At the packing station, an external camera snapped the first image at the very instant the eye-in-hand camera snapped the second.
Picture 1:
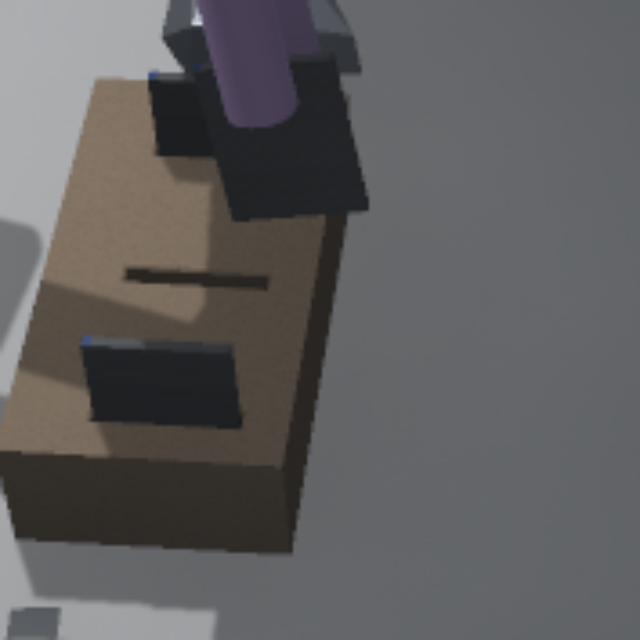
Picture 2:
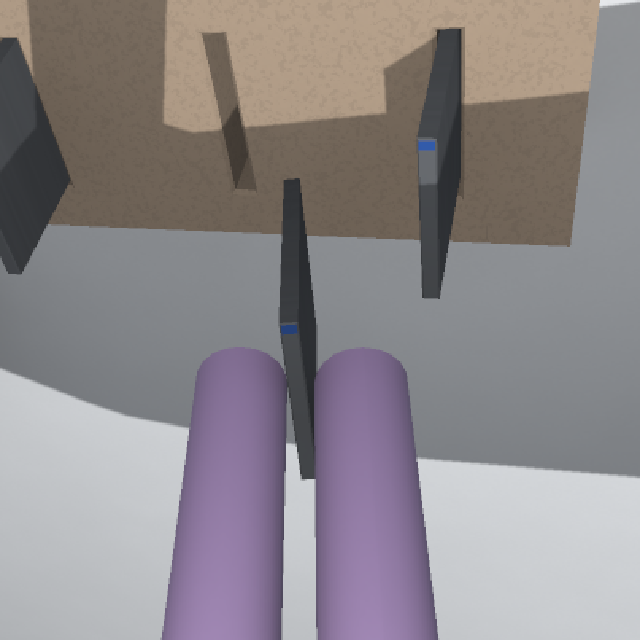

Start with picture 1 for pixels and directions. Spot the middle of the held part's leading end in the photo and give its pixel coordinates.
(301, 213)

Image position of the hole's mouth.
(197, 277)

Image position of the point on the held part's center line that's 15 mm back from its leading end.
(283, 143)

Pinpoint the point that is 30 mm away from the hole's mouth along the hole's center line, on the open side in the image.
(182, 162)

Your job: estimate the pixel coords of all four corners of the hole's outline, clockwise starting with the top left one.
(127, 266), (270, 275), (267, 288), (124, 280)

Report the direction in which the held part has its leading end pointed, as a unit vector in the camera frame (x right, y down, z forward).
[0.13, 0.86, 0.50]

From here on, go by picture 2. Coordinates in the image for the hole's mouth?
(229, 119)

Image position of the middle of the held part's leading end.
(301, 255)

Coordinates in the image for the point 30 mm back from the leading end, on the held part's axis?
(299, 395)

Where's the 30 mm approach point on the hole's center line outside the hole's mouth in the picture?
(165, 279)

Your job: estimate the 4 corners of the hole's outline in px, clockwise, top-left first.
(200, 36), (222, 35), (253, 192), (234, 191)

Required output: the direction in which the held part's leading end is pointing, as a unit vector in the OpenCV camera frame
[0.06, -0.65, 0.76]

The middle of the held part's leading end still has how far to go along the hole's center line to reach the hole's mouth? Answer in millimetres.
7.4 mm

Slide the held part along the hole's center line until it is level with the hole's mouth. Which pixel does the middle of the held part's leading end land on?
(311, 219)

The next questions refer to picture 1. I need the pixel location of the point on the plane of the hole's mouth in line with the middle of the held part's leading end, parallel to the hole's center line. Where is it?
(303, 241)

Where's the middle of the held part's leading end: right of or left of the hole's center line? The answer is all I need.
right

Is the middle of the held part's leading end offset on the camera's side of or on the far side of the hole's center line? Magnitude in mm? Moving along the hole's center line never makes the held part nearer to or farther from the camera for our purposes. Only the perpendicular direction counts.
far side, 5.0 mm

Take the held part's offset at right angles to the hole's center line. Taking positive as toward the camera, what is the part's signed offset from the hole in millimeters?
-5.0 mm

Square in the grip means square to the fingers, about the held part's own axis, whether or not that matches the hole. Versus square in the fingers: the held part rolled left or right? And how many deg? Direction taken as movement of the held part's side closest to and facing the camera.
right, 6°

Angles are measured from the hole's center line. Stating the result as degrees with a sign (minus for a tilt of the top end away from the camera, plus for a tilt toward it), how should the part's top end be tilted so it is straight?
+15°

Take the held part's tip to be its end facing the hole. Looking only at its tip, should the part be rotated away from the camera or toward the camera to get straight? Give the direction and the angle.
Away from the camera, 15°

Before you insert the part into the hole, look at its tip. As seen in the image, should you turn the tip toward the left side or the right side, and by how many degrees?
The left side, 7 degrees

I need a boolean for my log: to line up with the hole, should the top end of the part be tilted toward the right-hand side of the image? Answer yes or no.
yes

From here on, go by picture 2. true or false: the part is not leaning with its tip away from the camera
false
